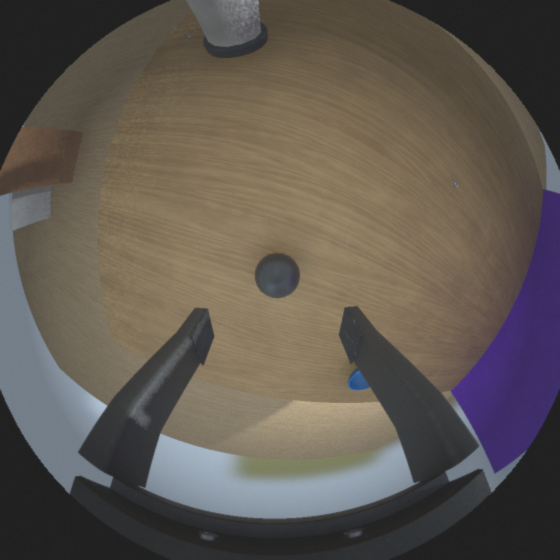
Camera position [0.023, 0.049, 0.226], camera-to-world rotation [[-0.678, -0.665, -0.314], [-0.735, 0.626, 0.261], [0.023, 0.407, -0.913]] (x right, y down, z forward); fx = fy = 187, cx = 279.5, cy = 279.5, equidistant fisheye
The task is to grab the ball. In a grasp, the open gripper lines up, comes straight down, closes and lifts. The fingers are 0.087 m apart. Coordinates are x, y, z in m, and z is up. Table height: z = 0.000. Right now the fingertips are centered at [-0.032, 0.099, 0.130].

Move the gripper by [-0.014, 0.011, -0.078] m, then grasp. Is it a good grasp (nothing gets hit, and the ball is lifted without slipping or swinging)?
No

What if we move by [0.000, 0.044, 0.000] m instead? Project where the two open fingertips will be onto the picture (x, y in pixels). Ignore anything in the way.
[182, 350] and [291, 355]

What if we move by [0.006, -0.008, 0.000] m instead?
[211, 311] and [346, 309]

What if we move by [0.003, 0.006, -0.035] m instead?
[216, 299] and [321, 299]

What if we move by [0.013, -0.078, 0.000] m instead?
[284, 224] and [418, 234]

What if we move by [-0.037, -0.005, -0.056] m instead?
[260, 308] and [347, 305]

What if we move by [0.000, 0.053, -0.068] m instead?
[202, 310] and [280, 311]

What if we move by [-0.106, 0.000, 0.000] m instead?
[308, 388] and [389, 375]

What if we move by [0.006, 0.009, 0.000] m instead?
[198, 323] and [326, 324]
